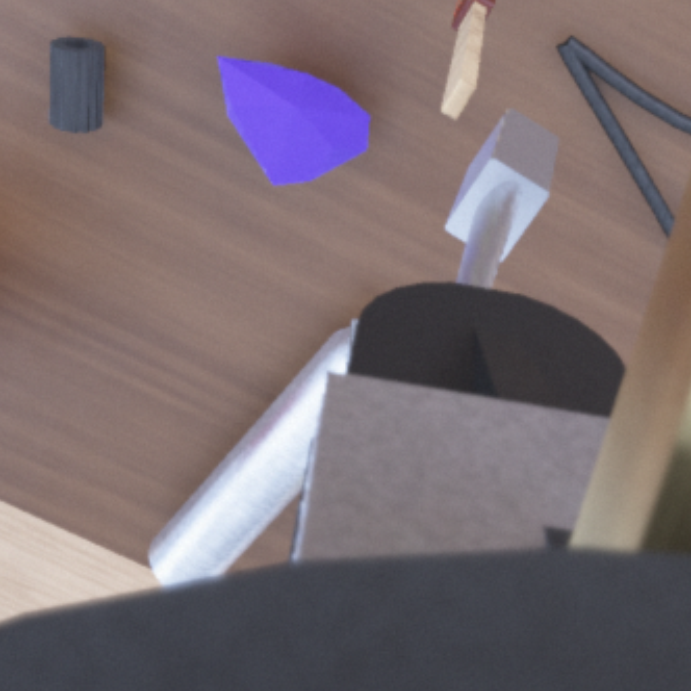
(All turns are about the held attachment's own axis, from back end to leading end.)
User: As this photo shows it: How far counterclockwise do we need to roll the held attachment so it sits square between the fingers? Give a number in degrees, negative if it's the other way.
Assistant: +19
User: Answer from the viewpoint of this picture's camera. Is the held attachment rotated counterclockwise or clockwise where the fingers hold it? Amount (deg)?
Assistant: 19° clockwise
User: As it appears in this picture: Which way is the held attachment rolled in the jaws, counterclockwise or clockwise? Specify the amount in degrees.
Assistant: 19° clockwise
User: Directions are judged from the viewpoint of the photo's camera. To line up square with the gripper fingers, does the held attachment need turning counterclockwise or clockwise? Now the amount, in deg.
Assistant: 19° counterclockwise
